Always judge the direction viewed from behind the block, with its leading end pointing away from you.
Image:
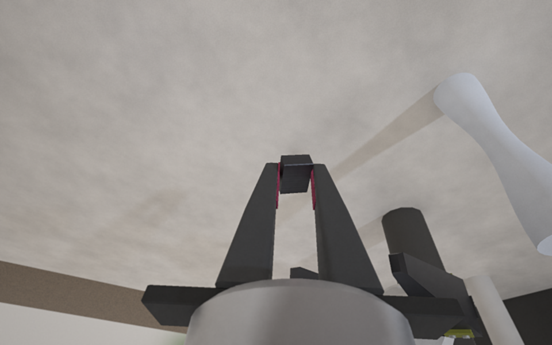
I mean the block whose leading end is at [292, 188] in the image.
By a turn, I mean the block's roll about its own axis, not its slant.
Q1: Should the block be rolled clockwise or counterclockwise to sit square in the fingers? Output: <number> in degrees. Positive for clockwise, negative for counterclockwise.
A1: 12.9
